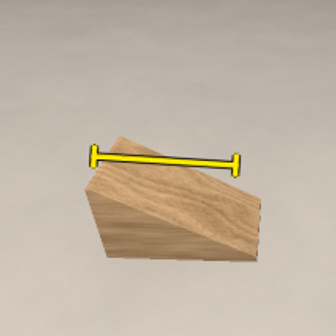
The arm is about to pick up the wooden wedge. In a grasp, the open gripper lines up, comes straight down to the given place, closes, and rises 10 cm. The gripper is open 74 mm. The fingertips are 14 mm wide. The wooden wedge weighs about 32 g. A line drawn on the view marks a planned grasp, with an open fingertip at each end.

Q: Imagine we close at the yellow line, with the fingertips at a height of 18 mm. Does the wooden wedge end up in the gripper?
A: No.
